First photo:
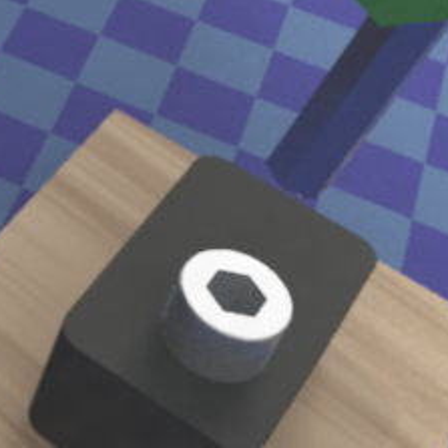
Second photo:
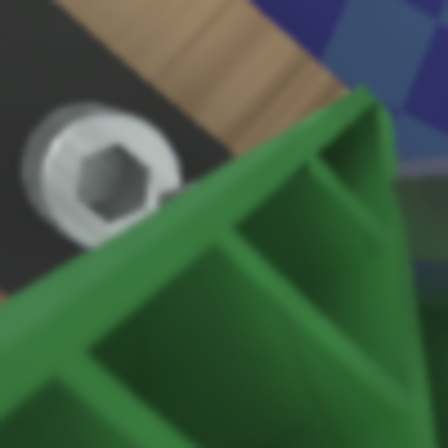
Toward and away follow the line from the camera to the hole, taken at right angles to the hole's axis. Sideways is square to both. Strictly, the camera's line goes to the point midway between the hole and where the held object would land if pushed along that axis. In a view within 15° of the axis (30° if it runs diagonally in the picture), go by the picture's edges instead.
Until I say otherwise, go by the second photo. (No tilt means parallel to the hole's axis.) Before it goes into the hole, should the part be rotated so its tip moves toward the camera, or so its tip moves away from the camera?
It should be rotated so its tip moves toward the camera.
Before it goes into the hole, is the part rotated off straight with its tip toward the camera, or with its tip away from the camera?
It's rotated with its tip away from the camera.
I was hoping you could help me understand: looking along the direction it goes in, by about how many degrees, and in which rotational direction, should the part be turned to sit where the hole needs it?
8° counterclockwise
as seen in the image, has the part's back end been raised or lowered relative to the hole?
it's been raised.
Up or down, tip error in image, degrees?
Down 7°
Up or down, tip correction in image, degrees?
Up 7°
